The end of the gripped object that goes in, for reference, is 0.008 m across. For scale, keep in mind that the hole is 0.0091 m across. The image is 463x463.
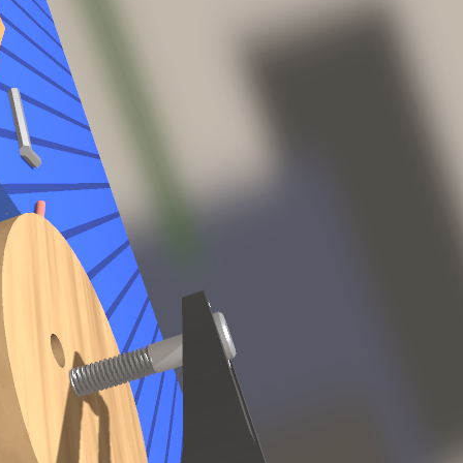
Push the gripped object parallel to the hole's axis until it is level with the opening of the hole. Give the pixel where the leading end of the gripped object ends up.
x=74, y=383
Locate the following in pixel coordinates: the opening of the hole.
x=57, y=350
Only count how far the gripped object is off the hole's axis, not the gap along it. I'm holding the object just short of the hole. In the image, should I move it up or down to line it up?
up
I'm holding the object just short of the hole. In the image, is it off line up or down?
down
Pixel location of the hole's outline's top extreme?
x=52, y=333
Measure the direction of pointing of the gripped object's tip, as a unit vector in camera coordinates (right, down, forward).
[-0.93, 0.35, 0.12]
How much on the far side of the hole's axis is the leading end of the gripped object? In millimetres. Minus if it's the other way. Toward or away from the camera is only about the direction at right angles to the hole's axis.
6
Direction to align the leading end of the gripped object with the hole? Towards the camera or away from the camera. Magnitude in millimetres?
Towards, 6 mm
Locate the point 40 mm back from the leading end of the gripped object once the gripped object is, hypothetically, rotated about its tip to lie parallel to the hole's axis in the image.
x=222, y=338
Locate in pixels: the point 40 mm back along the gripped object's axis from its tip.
x=221, y=336
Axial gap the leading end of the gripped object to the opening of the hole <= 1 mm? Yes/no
Yes
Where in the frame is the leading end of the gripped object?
x=75, y=383
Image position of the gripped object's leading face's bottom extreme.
x=79, y=396
